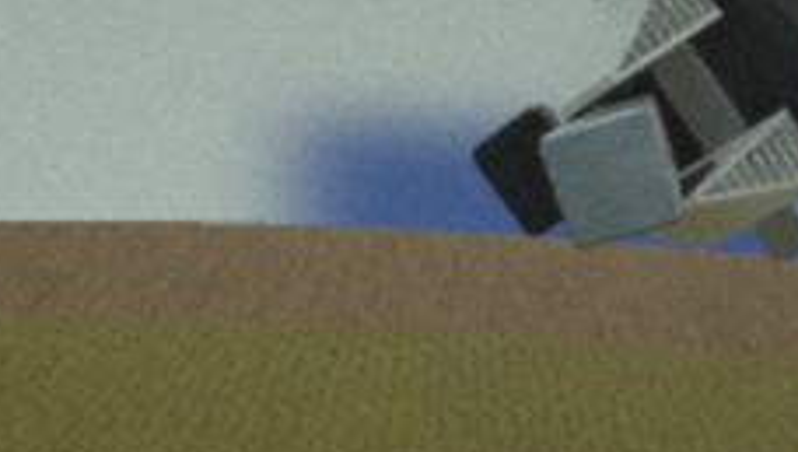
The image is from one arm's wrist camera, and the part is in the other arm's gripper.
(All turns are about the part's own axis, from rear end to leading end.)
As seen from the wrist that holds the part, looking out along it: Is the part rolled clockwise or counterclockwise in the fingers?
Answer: Counterclockwise
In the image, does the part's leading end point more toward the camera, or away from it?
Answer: Toward
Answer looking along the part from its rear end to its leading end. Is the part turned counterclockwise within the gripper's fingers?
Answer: Yes
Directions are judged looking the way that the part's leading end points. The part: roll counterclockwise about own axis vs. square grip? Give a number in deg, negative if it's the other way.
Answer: 17
